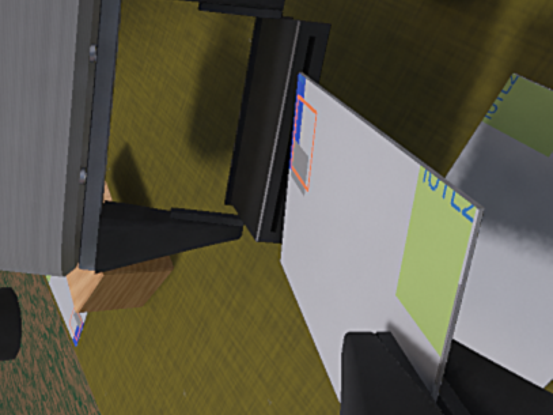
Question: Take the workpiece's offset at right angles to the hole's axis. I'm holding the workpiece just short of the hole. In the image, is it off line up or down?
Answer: down

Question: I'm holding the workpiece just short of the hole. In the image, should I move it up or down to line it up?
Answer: up

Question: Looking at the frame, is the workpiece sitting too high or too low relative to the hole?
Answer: Too low

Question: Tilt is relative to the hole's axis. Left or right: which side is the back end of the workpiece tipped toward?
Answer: Left

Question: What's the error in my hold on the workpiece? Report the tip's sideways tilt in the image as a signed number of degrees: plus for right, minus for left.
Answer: 5°

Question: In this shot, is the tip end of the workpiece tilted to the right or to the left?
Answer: It's tilted to the right.

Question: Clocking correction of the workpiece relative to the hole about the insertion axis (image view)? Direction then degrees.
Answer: CW 7 deg

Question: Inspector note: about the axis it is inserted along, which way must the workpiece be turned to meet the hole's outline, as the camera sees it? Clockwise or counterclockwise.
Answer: clockwise

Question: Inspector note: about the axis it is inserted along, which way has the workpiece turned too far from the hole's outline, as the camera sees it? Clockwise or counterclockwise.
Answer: counterclockwise

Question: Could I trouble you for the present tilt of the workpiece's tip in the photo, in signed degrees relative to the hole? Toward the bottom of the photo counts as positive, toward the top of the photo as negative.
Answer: -4°

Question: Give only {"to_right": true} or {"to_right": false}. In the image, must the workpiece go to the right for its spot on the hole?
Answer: {"to_right": true}
